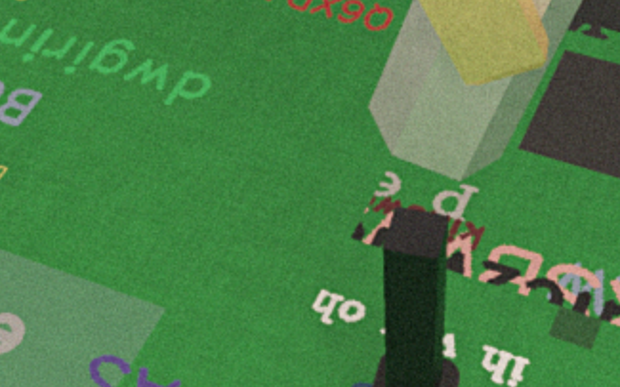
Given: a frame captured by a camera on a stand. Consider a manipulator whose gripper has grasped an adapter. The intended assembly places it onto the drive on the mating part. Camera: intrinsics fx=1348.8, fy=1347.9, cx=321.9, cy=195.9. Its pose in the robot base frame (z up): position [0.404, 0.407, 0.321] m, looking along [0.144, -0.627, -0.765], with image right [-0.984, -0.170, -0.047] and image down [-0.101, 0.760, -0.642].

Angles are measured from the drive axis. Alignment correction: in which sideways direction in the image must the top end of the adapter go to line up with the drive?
Left

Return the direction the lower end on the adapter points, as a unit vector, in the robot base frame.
[0.31, 0.20, -0.93]

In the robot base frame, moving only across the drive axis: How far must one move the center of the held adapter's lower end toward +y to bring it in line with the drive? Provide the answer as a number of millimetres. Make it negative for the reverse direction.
+2.7

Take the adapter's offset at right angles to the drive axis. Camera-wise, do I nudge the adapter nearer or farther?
nearer

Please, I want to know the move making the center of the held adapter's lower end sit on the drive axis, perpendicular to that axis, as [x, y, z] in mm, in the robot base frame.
[2.4, 2.7, 0.0]

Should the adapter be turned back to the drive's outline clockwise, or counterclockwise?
clockwise

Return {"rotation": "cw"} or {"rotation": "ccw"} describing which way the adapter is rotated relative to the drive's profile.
{"rotation": "ccw"}

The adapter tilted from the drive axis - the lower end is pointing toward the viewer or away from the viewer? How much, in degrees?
10 degrees toward

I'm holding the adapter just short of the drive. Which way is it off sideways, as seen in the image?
Right.

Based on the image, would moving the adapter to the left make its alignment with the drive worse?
No

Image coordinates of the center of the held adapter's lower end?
(433, 133)

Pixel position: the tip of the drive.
(415, 232)

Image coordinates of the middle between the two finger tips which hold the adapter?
(518, 26)

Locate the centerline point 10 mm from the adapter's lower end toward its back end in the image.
(456, 84)

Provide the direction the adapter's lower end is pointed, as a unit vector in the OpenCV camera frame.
[-0.30, 0.72, 0.63]

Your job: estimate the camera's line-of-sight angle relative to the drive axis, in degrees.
38

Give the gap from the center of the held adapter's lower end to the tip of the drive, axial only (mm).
22.0

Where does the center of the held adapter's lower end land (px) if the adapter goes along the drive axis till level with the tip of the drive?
(431, 221)

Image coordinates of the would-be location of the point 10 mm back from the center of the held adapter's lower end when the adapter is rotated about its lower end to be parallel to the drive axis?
(435, 88)
